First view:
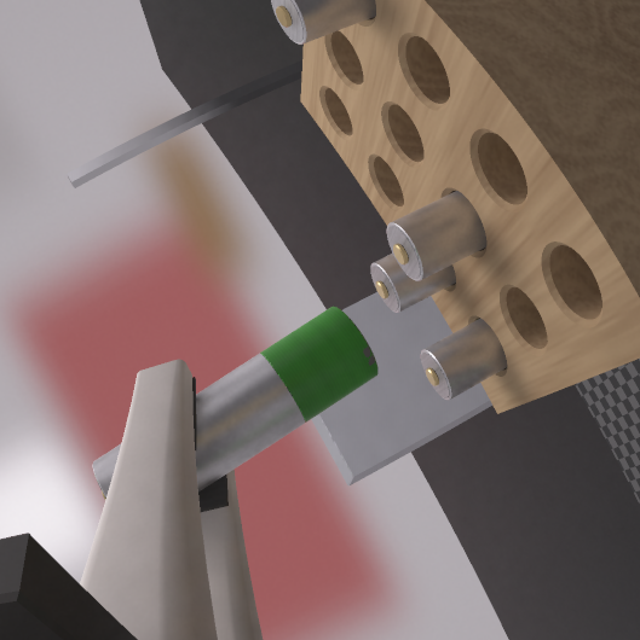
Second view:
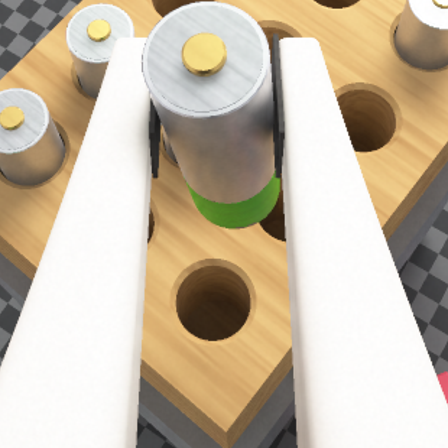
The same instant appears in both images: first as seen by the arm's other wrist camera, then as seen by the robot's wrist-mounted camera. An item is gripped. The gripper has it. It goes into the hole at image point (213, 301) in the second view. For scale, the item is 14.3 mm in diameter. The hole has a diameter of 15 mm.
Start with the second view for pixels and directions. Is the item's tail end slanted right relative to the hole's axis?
No
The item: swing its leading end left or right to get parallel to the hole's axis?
Left
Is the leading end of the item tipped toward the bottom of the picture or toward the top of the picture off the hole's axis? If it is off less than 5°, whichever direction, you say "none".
none
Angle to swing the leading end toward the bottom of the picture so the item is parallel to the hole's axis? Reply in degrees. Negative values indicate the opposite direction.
+3
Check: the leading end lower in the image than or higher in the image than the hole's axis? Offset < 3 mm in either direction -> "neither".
Higher
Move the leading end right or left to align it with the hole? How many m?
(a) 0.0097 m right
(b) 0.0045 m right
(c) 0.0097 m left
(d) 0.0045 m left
d
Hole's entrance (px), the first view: [571, 285]
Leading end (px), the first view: [355, 340]
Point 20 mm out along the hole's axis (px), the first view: [489, 331]
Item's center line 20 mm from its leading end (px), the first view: [260, 402]
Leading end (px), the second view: [235, 186]
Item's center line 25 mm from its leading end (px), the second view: [223, 133]
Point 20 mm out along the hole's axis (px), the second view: [210, 276]
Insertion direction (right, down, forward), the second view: [0.02, 0.44, 0.90]
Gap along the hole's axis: 0.0418 m
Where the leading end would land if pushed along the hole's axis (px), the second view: [235, 256]
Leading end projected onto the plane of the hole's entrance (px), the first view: [538, 243]
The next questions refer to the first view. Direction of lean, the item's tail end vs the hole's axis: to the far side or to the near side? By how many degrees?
0°
